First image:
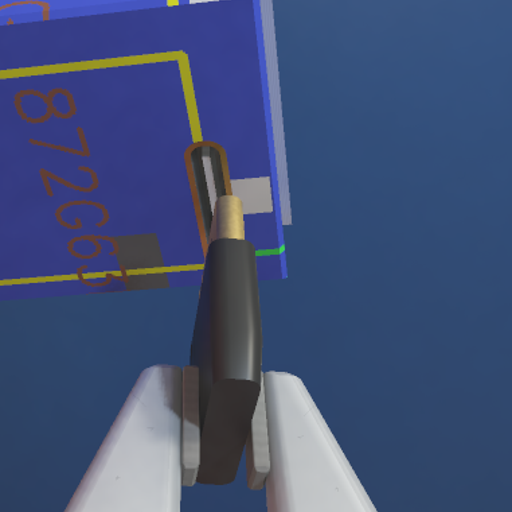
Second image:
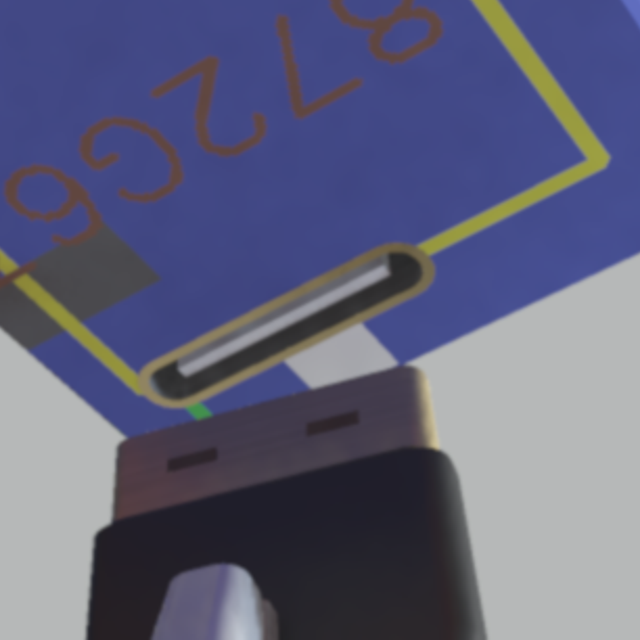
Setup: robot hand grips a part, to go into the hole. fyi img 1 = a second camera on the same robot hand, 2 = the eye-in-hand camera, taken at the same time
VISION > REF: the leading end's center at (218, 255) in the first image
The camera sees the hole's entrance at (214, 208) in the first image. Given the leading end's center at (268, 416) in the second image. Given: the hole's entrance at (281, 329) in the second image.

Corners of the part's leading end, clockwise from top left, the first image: (216, 194), (243, 196), (220, 308), (196, 306)
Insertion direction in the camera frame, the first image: [0.01, -0.59, 0.81]
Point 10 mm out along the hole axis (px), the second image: (284, 410)
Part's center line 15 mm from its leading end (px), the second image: (274, 559)
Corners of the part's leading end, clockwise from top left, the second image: (111, 440), (416, 358), (431, 390), (130, 469)
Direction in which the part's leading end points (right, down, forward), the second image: [0.00, -0.59, 0.81]
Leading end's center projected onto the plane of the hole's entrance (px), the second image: (266, 340)
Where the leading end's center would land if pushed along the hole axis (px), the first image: (218, 215)
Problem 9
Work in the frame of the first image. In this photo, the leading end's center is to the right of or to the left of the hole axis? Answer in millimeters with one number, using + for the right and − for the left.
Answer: 0.7
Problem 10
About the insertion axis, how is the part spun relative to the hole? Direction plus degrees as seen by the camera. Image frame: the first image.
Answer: CW 14°
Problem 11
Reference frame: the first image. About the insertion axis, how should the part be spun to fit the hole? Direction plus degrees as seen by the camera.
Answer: CCW 14°
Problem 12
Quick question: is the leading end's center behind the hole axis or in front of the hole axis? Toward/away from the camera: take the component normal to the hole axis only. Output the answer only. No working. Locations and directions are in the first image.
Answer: Behind
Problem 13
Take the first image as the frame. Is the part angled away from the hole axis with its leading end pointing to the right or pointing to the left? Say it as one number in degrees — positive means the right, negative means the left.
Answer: -1
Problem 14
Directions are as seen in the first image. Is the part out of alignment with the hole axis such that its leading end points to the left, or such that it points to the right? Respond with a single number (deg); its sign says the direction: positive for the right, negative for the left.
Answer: -1
